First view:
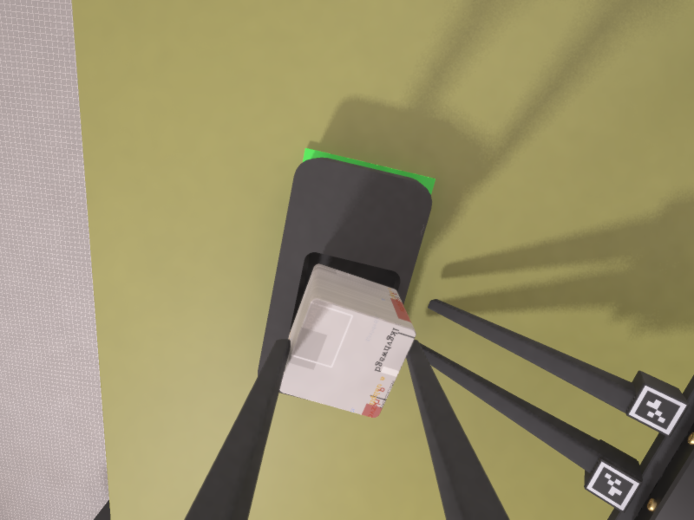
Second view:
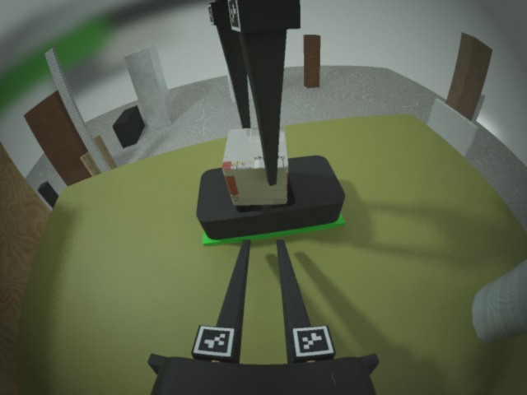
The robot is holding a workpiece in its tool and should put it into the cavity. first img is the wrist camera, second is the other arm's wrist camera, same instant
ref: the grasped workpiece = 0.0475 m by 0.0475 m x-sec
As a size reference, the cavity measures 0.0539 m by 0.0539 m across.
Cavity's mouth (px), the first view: (343, 306)
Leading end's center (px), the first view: (342, 315)
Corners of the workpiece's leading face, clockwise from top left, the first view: (315, 262), (398, 290), (367, 363), (287, 339)
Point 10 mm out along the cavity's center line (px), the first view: (341, 313)
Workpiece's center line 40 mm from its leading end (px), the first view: (346, 353)
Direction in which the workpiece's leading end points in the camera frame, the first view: [-0.05, -0.29, 0.95]
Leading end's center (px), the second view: (260, 183)
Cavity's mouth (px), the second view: (263, 187)
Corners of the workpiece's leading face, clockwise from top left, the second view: (237, 166), (284, 164), (286, 204), (233, 205)
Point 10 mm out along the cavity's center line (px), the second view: (262, 180)
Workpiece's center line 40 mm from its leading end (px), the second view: (256, 152)
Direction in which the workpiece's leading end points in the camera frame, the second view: [0.06, 0.57, 0.82]
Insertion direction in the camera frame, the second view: [0.08, 0.67, 0.74]
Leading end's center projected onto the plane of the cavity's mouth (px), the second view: (260, 188)
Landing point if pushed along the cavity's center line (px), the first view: (343, 310)
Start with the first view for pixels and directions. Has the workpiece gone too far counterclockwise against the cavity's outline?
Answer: No
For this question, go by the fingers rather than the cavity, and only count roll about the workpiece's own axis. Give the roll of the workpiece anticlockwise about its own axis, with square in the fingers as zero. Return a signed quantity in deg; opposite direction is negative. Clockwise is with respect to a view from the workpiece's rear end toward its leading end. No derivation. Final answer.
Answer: -20
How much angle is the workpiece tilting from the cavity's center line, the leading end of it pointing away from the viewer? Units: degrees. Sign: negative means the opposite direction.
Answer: 0
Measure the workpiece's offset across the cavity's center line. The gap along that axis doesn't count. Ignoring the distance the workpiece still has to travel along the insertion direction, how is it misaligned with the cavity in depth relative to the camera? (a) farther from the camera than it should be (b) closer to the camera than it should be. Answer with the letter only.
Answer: a
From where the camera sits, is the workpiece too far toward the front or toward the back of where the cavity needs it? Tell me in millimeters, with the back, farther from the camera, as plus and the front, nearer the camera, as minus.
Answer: +2.5 mm
